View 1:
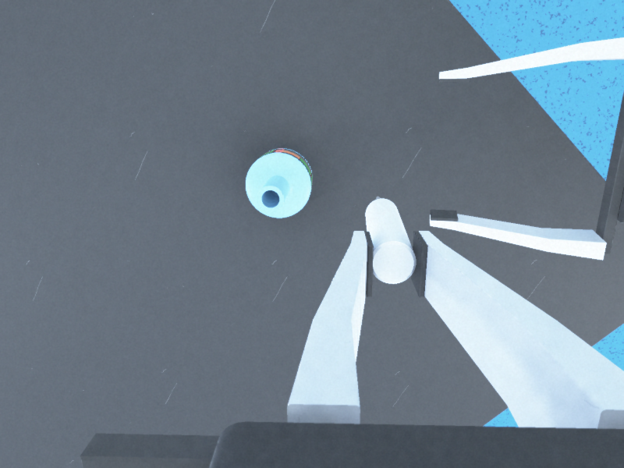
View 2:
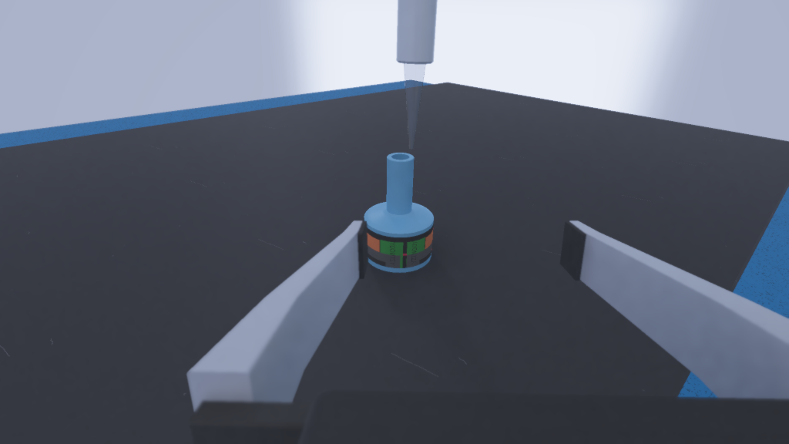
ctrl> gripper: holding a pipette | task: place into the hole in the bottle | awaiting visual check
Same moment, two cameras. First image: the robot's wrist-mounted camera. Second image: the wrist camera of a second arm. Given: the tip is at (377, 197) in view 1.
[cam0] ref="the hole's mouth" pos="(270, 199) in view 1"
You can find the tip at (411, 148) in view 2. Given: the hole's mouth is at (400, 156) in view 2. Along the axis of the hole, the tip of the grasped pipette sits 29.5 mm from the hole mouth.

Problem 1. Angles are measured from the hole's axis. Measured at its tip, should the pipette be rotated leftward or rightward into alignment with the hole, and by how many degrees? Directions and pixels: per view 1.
Leftward, 2.9°

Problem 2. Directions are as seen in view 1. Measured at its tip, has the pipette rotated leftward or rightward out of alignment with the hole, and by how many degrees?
Rightward, 2.9°

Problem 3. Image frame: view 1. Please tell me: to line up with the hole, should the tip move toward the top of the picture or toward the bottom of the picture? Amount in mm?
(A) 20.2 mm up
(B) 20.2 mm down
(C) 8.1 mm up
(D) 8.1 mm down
D

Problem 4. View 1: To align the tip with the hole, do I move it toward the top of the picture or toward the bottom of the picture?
down
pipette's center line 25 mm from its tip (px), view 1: (380, 207)
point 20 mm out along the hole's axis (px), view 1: (266, 205)
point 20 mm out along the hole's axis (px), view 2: (401, 128)
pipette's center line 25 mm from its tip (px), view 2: (413, 97)
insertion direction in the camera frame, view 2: [-0.02, 0.88, 0.48]
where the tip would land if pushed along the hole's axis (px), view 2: (409, 200)
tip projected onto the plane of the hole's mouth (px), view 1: (373, 188)
